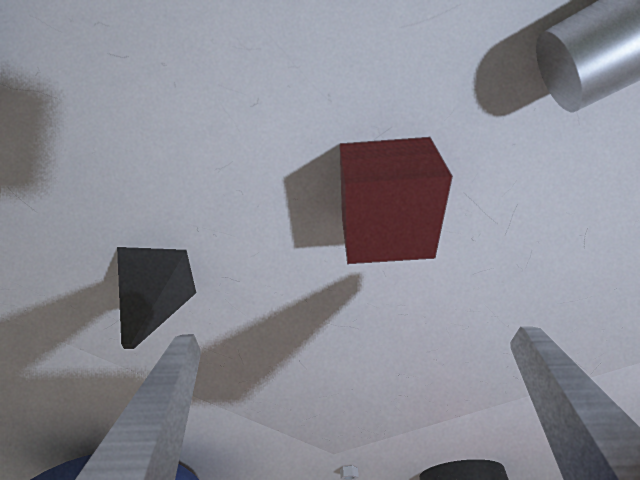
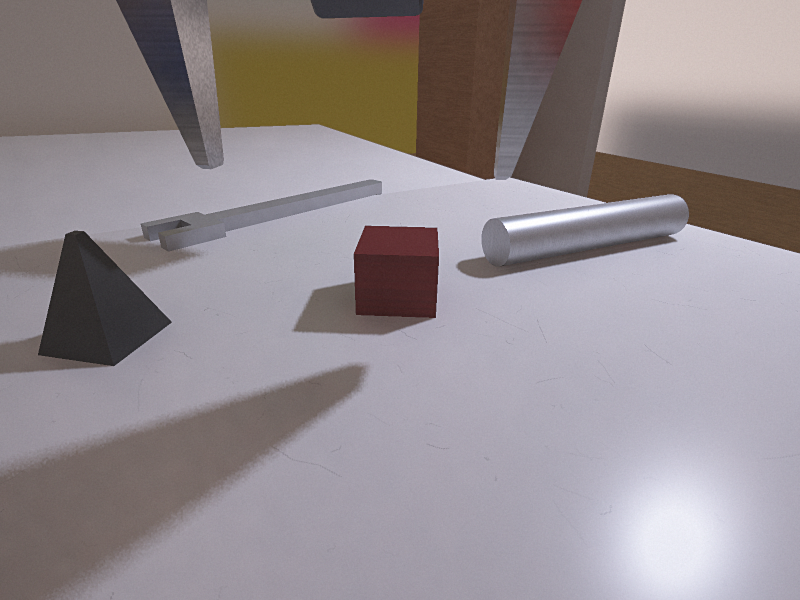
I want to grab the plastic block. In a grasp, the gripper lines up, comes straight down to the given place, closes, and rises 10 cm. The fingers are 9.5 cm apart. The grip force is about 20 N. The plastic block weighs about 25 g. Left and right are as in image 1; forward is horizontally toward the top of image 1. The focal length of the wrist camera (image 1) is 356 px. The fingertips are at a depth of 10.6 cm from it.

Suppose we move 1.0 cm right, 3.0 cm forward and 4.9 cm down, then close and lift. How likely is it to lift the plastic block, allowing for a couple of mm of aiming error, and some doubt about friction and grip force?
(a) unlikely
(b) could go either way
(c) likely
c
